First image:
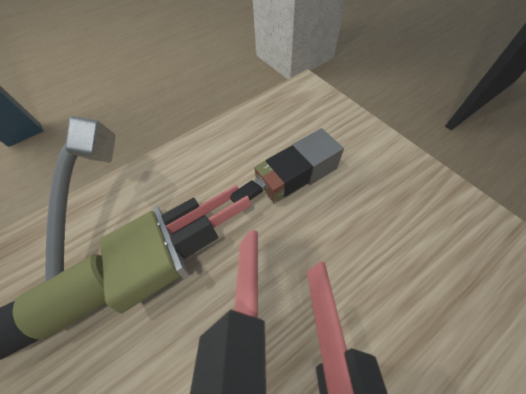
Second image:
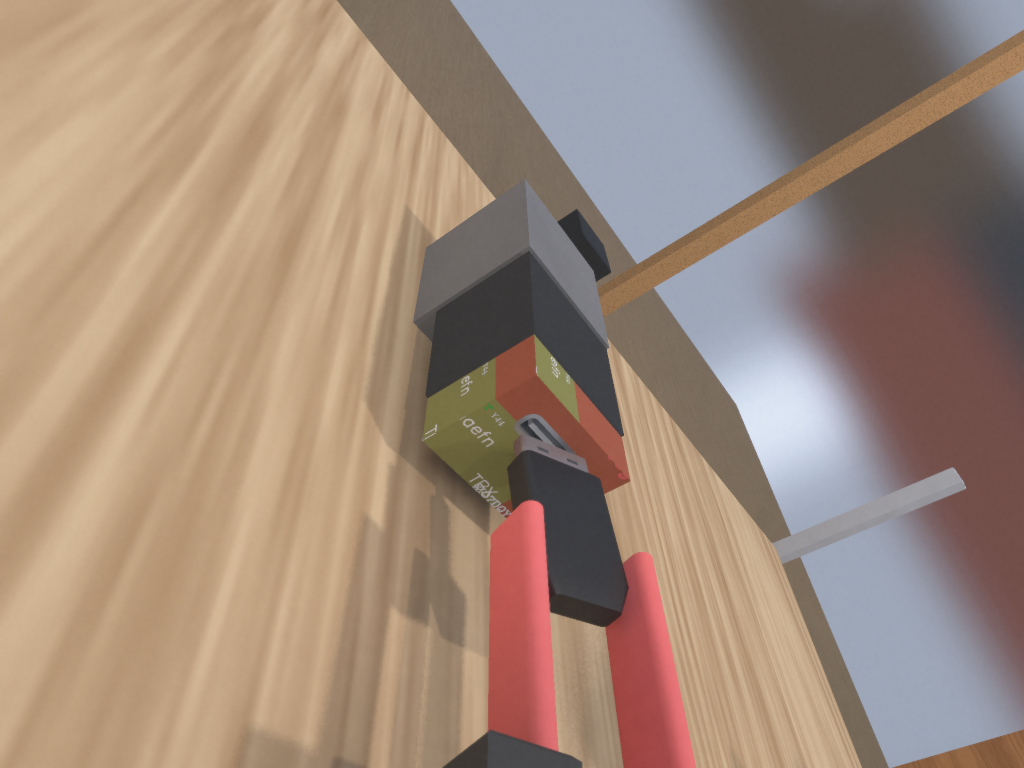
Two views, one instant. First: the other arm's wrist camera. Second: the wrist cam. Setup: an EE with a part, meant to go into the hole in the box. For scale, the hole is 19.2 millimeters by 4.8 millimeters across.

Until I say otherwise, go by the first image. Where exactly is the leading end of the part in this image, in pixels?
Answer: (261, 182)

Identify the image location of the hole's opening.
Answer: (263, 181)

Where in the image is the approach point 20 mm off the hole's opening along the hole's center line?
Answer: (249, 190)

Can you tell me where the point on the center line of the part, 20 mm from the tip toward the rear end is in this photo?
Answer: (248, 191)

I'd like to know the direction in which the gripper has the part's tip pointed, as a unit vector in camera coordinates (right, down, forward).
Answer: [0.77, -0.55, 0.32]

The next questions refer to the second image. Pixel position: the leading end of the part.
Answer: (550, 451)

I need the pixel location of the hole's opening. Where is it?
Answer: (549, 446)

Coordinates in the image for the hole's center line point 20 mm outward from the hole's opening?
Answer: (554, 510)

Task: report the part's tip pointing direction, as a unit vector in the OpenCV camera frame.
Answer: [-0.11, -0.65, 0.75]

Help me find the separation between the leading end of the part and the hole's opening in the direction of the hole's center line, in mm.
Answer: 2.1 mm

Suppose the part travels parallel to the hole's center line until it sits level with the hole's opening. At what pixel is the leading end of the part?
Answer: (549, 445)

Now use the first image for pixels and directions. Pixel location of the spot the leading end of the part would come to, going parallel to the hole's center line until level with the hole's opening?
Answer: (263, 181)

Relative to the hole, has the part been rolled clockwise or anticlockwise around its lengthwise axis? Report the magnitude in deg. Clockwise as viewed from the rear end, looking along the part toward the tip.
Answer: Anticlockwise, 20°

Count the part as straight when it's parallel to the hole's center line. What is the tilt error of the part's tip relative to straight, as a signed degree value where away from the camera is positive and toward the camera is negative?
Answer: +5°

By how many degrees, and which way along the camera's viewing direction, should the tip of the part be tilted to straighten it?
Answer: 5° toward the camera

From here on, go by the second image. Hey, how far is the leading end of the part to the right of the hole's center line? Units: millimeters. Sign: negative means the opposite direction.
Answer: 0.0
